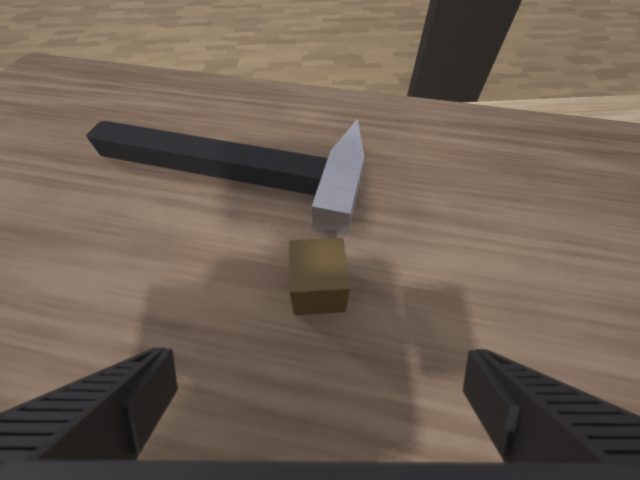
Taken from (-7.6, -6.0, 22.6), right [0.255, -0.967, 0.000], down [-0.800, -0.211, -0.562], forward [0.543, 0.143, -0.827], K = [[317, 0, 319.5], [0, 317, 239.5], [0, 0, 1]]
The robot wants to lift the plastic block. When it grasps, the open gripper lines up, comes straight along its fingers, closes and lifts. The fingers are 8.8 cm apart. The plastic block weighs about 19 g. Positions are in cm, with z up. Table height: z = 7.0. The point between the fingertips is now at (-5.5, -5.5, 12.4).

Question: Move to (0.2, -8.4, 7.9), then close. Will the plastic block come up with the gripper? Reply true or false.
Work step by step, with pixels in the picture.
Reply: Open fingertips: (317, 289) and (490, 290)
Their height above the table: 0.9 cm
Way in: a finger hits the plastic block at (303, 292).
Answer: false

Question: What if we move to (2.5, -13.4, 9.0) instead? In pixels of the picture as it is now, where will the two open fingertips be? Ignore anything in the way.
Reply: (427, 261) and (604, 262)
